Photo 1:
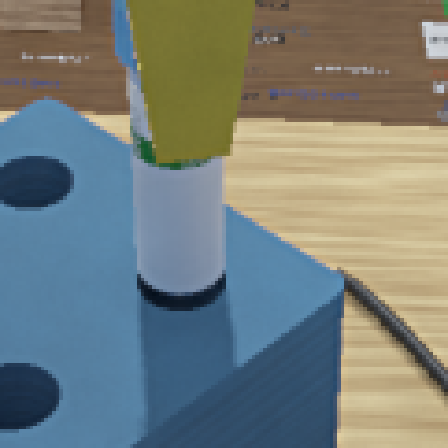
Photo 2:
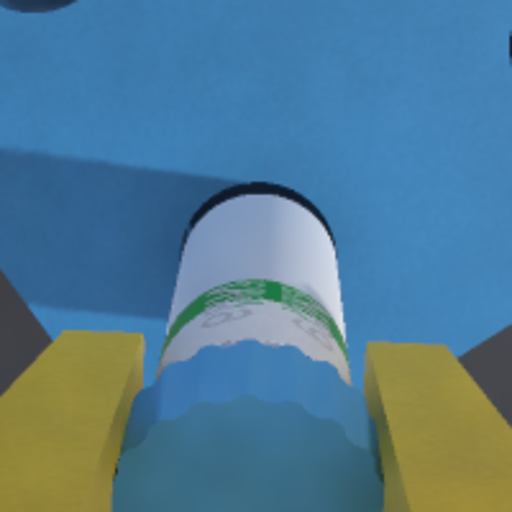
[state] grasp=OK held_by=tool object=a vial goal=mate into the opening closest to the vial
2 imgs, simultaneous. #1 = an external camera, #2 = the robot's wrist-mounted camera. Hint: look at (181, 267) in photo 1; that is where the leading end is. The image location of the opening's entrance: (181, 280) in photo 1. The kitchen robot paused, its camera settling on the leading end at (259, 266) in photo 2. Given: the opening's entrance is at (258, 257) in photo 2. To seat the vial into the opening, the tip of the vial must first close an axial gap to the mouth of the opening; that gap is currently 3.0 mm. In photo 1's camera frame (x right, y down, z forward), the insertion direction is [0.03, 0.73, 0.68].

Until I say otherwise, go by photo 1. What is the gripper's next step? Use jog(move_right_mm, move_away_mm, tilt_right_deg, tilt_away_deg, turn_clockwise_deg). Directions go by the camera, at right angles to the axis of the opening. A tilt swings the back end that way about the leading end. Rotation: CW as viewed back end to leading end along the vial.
jog(0.0, -0.1, 0, 0, 0)
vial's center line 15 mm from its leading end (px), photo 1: (179, 204)
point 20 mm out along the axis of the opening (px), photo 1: (179, 196)
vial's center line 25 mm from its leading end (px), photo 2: (255, 350)
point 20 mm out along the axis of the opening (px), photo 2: (255, 320)
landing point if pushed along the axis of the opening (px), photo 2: (259, 257)
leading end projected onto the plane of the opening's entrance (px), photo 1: (181, 279)
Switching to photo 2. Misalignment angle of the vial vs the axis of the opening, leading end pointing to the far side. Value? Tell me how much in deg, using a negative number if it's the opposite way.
0
